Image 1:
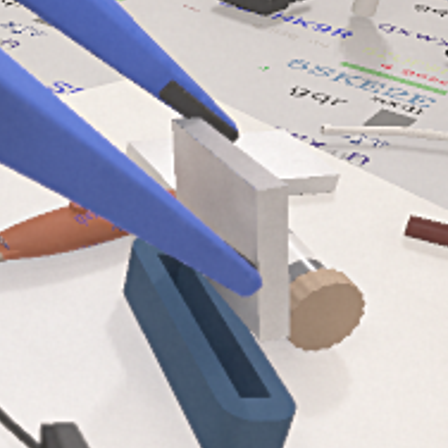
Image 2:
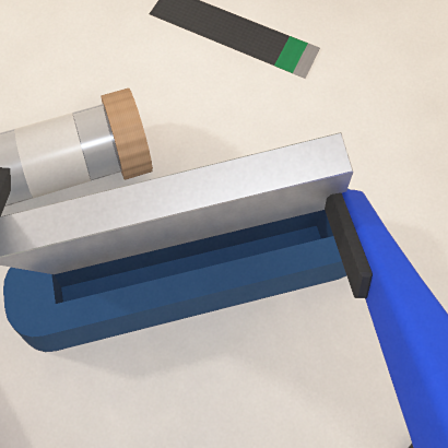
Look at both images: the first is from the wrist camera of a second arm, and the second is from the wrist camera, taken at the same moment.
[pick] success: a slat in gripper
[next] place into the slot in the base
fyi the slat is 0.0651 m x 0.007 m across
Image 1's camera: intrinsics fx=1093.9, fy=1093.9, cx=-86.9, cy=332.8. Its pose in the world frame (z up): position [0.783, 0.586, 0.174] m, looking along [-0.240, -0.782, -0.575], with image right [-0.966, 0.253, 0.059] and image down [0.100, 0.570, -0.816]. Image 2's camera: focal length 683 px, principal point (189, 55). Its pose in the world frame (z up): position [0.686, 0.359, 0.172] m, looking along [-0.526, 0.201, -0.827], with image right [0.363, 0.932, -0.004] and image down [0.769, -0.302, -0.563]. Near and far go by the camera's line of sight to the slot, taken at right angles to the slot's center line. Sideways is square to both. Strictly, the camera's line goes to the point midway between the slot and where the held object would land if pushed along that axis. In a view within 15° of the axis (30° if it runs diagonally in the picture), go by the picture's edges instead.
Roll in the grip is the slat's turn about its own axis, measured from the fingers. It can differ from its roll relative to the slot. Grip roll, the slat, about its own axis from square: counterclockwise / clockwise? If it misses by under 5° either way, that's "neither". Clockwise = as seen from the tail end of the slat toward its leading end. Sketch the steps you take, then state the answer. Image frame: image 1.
Across its leading end, its midline runs from (214, 289) to (241, 284)
Square in the fingers, that would run from (214, 287) to (242, 286)
So it's rolled about 15° counterclockwise
Answer: Counterclockwise
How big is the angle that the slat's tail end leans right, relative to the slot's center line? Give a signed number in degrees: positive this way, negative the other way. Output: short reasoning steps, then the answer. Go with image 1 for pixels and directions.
Leading end at (228, 287)
30 mm back along its center line: (224, 176)
If it were straight, that would be at (255, 183)
The difference has a component of 32.4 px left
At about 4.22 px/mm, that's 32.4 / 4.22 = 7.7 mm
Its tail end leans asin(7.7 / 30) = 15° that way, so its leading end points right
Answer: -15
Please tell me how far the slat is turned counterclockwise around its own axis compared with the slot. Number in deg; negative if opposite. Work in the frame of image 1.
-3
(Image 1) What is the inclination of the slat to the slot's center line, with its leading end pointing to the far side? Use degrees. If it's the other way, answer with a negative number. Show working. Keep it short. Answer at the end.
If it were straight, the slat would be seen about 60° from end-on
It's seen about 66° from end-on
Its tail end leans 66 - 60 = 6° to the far side, so its leading end points to the near side
Answer: -6
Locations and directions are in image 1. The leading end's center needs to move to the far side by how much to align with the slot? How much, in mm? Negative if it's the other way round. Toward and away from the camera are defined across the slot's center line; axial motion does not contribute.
-1.4
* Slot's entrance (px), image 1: (209, 319)
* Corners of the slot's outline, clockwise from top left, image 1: (156, 254), (183, 253), (272, 397), (240, 398)
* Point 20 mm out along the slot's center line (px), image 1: (226, 254)
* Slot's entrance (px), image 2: (196, 251)
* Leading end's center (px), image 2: (192, 224)
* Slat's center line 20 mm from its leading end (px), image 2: (177, 211)
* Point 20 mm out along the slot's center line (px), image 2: (196, 220)
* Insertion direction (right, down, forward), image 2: [0.00, 0.56, 0.83]
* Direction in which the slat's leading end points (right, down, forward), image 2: [0.15, 0.35, 0.92]
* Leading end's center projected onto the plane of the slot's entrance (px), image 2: (192, 239)
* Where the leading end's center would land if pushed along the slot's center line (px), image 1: (219, 318)
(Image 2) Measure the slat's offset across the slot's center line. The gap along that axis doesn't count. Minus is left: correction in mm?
0.8 mm
